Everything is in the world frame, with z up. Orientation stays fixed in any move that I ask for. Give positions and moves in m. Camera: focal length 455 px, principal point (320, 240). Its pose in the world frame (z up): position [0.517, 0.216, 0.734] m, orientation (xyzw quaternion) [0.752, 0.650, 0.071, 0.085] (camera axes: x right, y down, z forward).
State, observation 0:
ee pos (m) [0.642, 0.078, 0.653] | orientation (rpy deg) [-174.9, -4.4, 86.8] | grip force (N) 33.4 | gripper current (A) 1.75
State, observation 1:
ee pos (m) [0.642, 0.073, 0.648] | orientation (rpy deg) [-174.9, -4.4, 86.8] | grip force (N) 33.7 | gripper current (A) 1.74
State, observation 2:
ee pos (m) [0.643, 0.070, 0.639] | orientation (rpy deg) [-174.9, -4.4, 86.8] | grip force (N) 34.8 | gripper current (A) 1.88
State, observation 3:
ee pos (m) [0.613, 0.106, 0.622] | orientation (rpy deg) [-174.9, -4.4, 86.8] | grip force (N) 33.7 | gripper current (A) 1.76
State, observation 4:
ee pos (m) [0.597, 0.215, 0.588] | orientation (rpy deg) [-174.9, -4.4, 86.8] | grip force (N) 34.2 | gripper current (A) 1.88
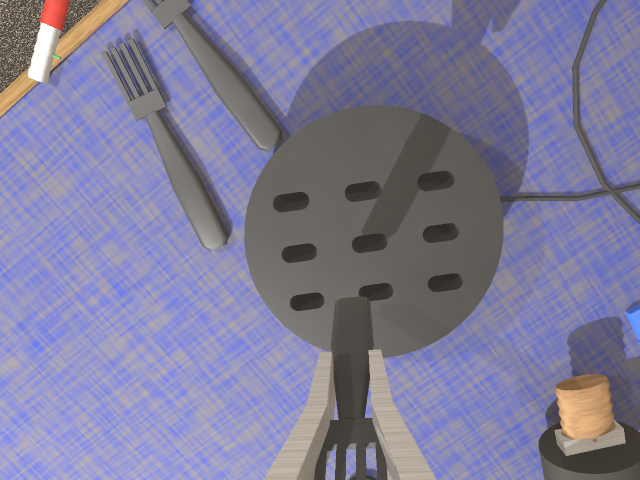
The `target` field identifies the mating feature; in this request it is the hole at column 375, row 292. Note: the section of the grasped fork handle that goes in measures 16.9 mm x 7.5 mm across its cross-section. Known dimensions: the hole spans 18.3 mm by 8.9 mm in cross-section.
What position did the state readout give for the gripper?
[0.597, 0.215, 0.588]

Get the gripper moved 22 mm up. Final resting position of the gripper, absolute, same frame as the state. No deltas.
[0.597, 0.215, 0.610]

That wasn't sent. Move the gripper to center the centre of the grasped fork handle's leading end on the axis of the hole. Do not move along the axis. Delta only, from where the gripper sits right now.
[0.005, 0.013, 0.000]
